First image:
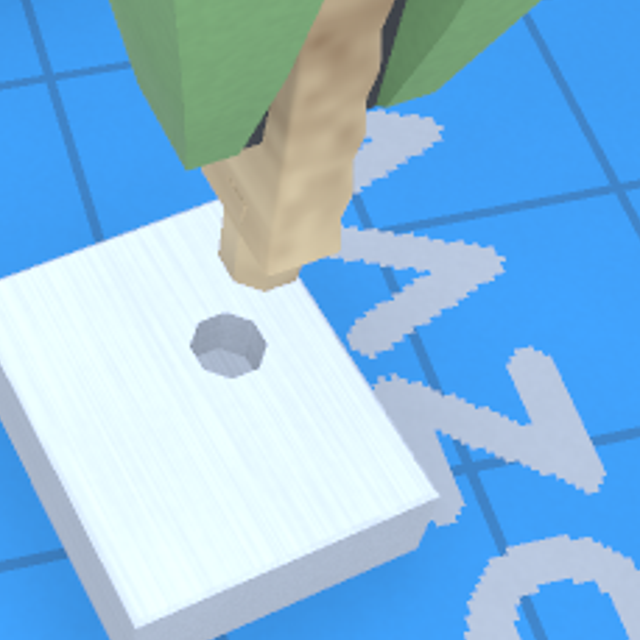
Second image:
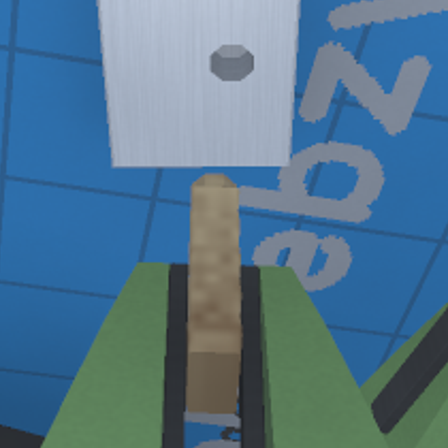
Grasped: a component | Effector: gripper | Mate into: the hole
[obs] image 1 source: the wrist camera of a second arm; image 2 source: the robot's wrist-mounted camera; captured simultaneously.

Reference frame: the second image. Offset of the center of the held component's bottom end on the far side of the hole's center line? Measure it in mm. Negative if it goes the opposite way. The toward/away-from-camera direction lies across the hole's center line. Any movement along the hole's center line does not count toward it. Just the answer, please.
5

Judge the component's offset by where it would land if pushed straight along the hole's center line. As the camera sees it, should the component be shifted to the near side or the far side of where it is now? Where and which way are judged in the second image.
the near side

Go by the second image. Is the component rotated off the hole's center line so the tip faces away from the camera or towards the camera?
away

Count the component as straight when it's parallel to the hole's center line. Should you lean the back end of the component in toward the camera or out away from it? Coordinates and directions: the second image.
away

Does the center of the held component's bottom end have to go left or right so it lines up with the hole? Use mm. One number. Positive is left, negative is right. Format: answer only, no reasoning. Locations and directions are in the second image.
-2

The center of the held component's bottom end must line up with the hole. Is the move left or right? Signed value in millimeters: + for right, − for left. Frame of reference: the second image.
2

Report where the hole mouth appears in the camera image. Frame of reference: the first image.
[228, 345]

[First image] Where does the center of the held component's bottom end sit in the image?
[261, 258]

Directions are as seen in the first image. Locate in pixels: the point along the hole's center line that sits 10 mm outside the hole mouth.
[242, 277]

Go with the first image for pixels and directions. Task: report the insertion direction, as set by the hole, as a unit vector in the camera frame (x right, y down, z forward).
[-0.02, 0.59, 0.81]

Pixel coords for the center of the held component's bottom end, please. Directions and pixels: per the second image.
[213, 190]

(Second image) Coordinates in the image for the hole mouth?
[231, 63]

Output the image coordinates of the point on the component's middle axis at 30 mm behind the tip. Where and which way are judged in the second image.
[213, 368]

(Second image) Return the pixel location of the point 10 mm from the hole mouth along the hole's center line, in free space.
[232, 107]

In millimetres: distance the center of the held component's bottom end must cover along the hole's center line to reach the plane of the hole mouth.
21 mm

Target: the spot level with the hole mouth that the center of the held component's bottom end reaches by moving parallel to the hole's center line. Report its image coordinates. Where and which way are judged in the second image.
[214, 92]

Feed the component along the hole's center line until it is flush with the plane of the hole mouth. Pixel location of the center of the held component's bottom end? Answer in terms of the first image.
[230, 403]
